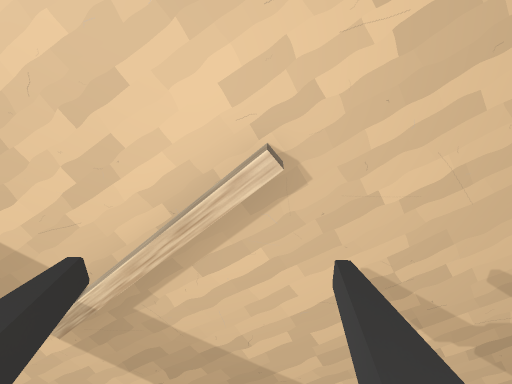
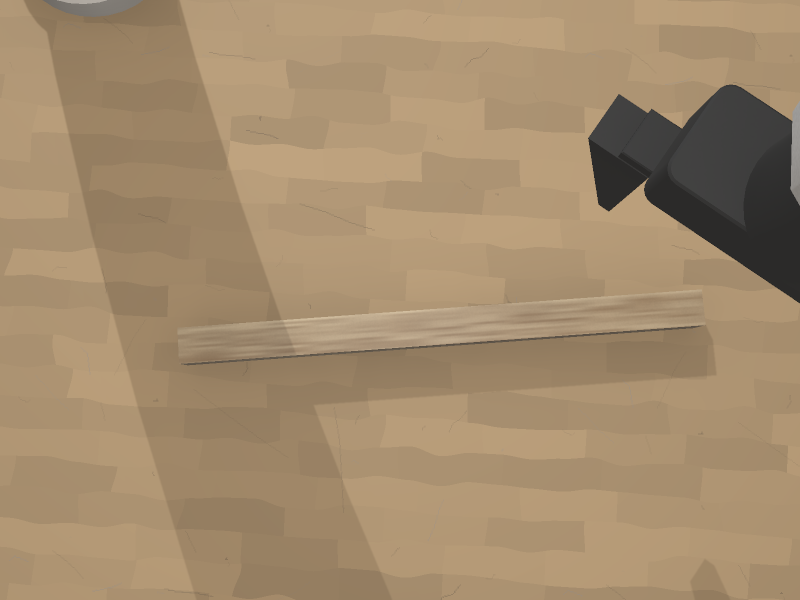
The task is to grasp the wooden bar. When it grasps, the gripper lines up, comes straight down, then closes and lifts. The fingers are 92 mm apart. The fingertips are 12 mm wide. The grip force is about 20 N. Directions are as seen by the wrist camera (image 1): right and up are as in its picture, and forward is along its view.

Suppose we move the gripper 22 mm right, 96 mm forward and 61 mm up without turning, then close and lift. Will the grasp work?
No

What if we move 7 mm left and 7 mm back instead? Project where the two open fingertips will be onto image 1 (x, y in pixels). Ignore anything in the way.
(56, 274) and (319, 277)

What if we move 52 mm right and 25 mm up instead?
(225, 203) and (477, 204)
